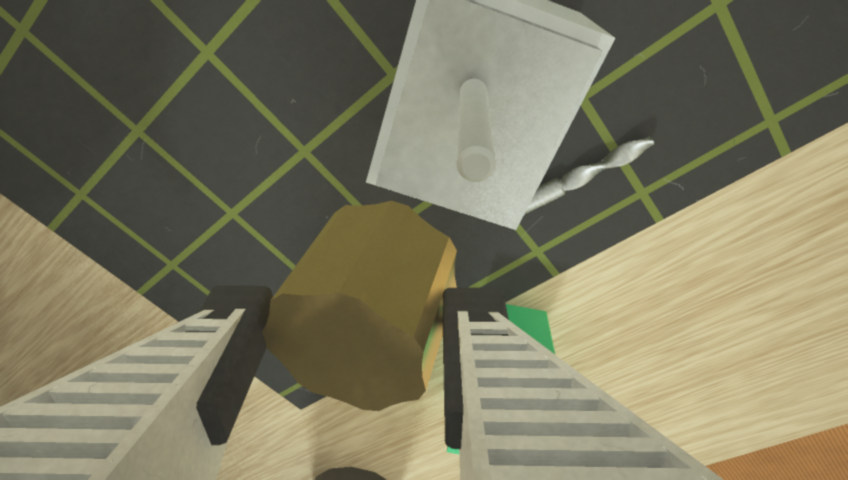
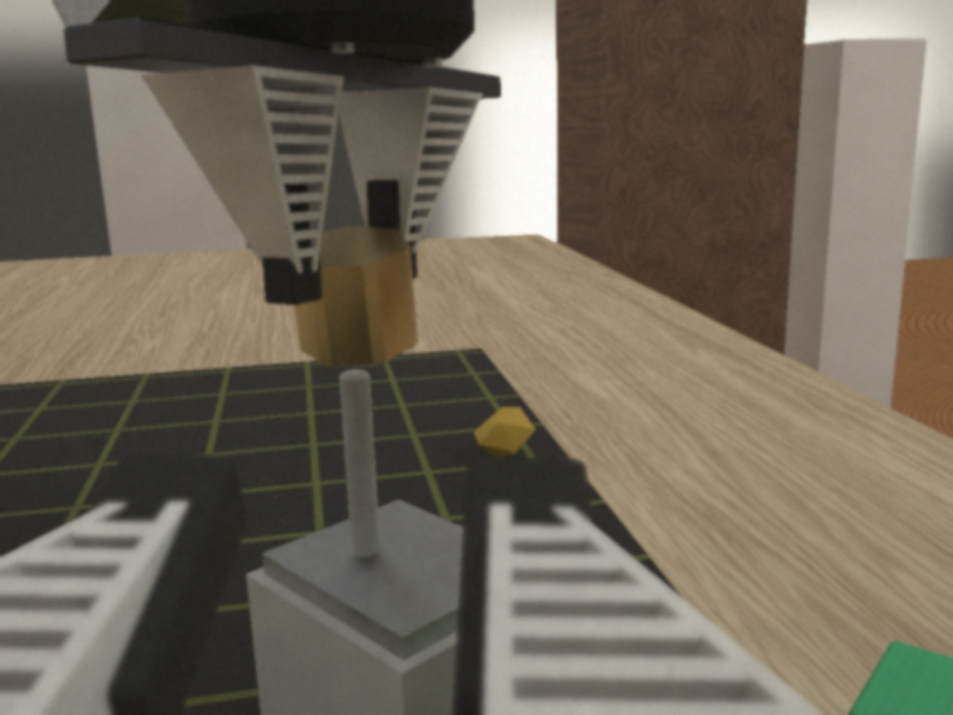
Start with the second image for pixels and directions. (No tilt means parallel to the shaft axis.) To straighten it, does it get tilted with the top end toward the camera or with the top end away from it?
Top away
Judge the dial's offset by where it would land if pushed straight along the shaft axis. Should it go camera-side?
No.
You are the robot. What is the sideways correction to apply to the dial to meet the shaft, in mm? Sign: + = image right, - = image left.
-2 mm
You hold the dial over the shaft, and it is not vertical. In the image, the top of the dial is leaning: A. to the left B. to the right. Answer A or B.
A
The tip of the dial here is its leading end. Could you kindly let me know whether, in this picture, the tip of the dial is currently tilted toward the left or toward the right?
The tip is tilted toward the right.
